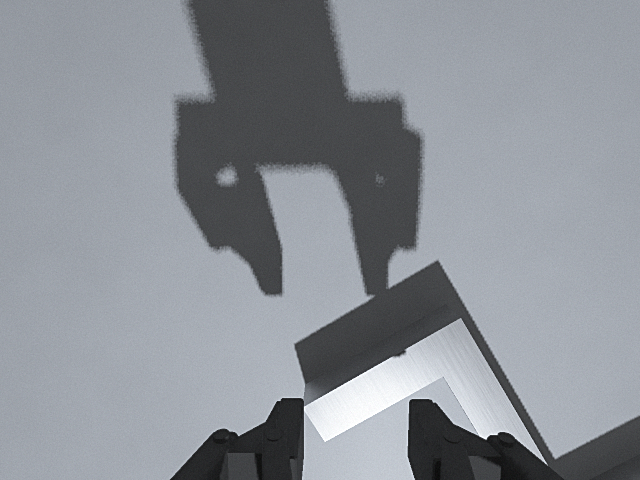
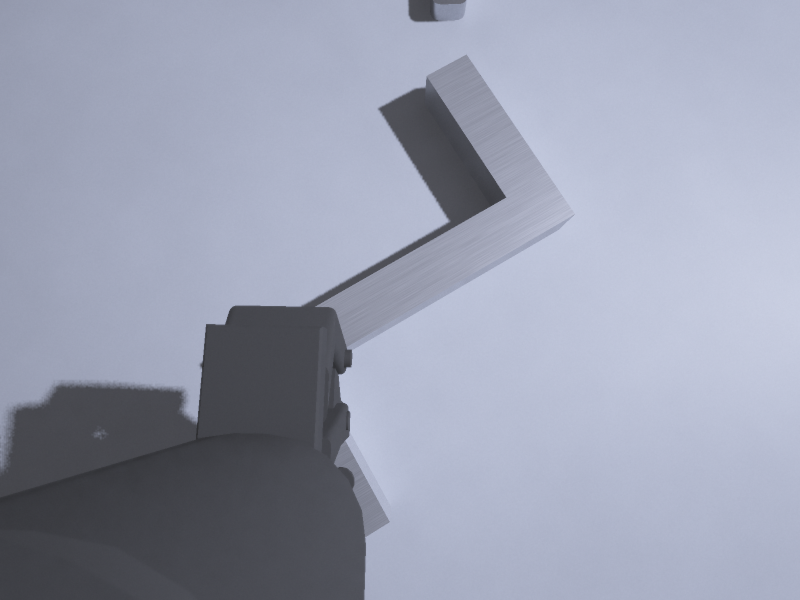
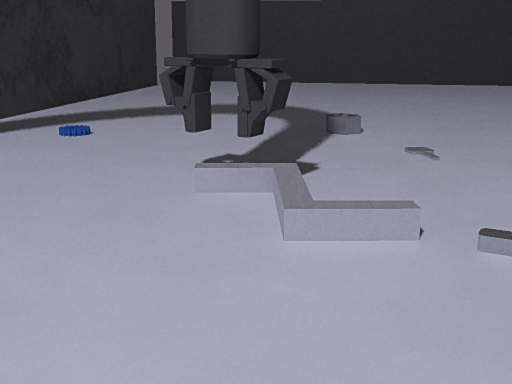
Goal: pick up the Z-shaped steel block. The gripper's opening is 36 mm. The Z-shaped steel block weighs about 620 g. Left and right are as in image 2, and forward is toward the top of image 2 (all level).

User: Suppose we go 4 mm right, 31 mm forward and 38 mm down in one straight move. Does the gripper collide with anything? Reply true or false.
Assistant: true
